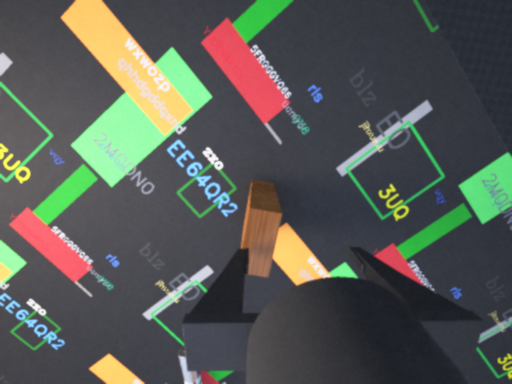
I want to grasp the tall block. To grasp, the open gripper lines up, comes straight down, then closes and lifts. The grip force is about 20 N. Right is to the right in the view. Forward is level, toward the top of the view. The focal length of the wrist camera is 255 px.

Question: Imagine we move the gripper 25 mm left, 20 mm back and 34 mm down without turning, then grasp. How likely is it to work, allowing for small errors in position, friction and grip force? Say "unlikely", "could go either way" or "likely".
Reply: could go either way

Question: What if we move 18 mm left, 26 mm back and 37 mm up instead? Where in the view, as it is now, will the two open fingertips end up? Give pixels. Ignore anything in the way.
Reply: (214, 327) and (334, 326)

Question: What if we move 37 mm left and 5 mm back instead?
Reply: (192, 258) and (290, 257)

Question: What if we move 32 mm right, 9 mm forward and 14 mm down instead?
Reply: (295, 230) and (388, 229)

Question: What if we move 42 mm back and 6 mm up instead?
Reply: (249, 312) and (345, 311)

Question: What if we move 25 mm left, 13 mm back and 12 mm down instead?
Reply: (214, 260) and (305, 259)

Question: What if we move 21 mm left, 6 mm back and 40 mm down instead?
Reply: (224, 233) and (304, 233)

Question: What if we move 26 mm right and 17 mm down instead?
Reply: (286, 240) and (376, 239)

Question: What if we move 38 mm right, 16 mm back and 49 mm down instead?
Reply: (294, 240) and (370, 239)
